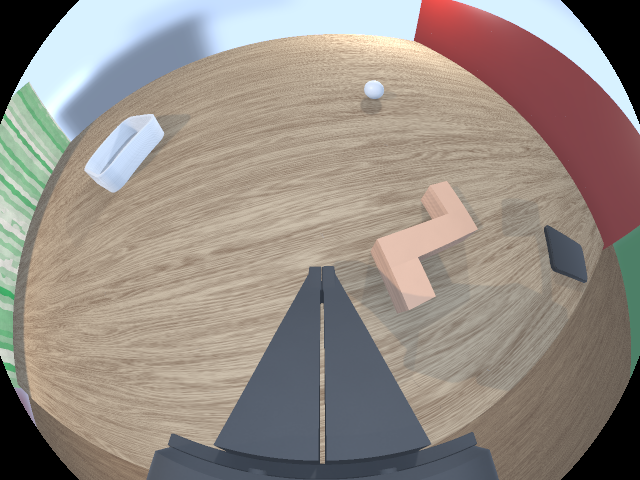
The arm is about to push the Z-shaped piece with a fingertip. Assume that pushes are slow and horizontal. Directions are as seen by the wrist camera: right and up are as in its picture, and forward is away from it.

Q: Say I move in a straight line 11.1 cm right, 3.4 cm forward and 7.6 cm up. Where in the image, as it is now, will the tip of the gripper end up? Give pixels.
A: (432, 188)

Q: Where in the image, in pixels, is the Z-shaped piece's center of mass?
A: (428, 239)

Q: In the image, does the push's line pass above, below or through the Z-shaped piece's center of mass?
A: Above it

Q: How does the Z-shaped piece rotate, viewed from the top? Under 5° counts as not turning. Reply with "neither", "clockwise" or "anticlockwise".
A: clockwise
